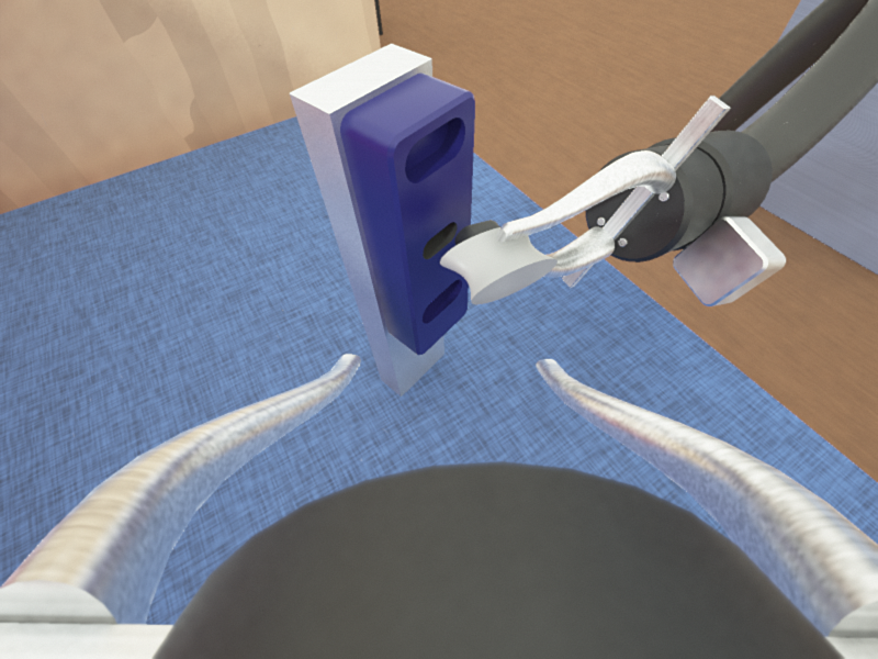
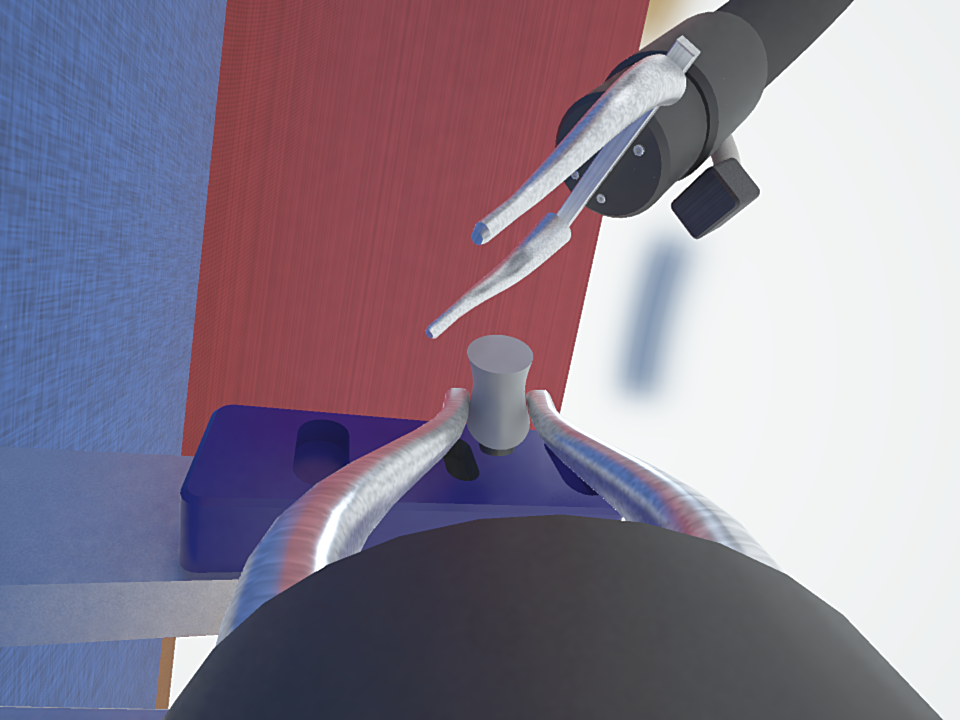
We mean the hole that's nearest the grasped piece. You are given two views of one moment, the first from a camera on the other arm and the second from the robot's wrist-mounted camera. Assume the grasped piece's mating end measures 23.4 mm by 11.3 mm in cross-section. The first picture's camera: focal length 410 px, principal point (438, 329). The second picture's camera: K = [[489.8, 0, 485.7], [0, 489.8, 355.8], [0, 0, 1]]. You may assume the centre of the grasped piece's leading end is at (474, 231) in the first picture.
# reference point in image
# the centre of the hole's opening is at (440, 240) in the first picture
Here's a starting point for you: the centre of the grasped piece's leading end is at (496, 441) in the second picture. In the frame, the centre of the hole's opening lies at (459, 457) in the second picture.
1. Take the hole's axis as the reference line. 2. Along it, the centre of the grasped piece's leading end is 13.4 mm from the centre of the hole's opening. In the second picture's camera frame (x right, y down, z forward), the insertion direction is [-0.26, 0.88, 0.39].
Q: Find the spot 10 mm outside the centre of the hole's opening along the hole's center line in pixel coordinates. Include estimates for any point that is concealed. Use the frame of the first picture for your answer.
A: (457, 250)
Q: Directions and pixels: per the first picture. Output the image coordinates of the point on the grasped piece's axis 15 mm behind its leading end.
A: (495, 255)
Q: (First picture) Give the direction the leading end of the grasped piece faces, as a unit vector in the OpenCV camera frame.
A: [-0.56, -0.76, 0.33]
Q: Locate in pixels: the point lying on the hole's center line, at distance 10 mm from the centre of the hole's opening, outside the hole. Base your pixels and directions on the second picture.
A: (466, 433)
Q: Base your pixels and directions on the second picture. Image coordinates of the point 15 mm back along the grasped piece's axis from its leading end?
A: (498, 396)
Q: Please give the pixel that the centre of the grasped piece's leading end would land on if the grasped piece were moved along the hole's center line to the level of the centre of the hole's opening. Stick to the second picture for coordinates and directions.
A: (485, 473)
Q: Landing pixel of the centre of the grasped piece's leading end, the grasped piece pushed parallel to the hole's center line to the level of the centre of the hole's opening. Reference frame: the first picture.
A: (451, 218)
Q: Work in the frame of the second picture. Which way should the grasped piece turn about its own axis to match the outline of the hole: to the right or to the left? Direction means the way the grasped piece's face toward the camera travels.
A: Right
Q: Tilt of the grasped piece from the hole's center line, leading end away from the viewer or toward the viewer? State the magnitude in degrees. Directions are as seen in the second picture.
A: Toward, 8.4°
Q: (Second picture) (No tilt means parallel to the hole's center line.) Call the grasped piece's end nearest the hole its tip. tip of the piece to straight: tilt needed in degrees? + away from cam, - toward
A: +8.4°
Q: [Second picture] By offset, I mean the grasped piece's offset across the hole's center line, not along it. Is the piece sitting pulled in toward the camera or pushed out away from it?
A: Pulled in toward the camera, 3.9 mm.
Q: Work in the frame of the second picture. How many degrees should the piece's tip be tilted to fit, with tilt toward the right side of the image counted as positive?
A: -15.0°
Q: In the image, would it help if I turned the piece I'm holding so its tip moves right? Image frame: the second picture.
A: No
